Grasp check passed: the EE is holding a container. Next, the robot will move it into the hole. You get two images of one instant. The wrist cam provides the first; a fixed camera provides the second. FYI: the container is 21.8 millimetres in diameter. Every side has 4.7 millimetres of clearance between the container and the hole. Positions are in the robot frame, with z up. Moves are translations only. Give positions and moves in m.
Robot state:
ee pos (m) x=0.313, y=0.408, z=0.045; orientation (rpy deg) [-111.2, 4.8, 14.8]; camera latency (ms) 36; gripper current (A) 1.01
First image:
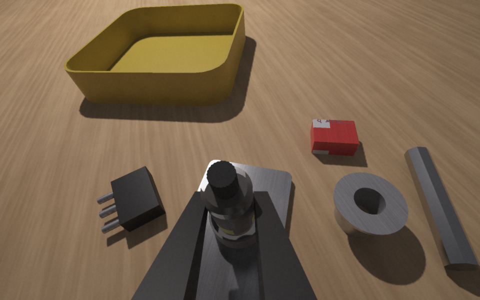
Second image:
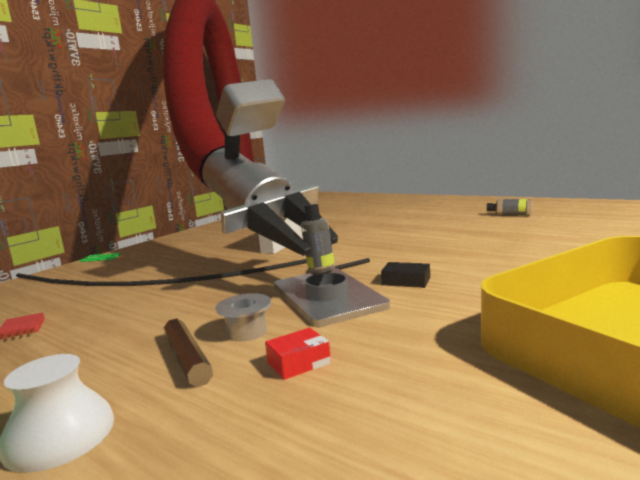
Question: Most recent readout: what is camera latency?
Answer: 36 ms
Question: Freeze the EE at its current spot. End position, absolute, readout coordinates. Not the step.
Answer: x=0.313, y=0.408, z=0.045
